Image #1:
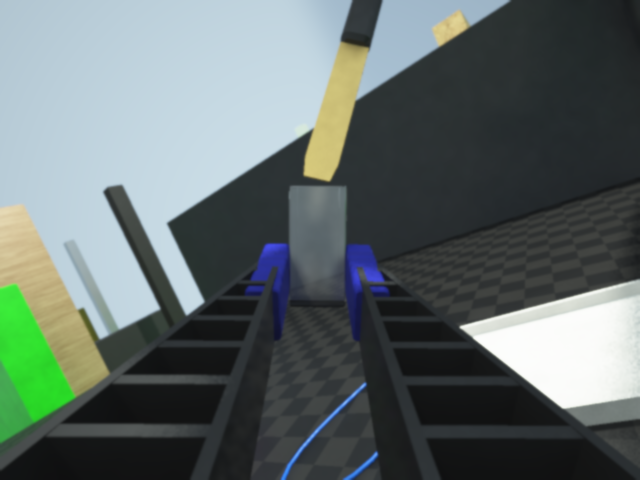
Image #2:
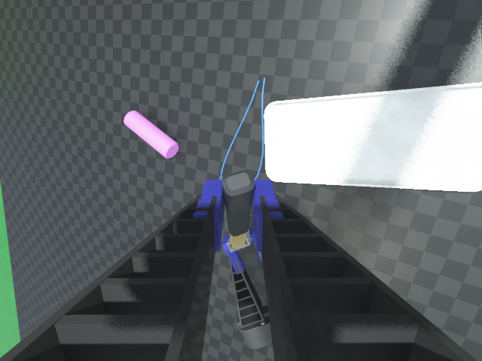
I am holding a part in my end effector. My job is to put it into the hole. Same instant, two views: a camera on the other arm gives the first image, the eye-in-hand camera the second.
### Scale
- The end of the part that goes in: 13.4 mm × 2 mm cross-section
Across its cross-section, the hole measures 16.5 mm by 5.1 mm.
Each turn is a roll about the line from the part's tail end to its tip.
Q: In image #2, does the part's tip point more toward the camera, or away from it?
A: Away
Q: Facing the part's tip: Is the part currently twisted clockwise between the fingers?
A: Yes
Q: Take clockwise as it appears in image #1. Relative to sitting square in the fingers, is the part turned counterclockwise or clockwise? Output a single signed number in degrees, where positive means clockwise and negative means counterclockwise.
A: 19
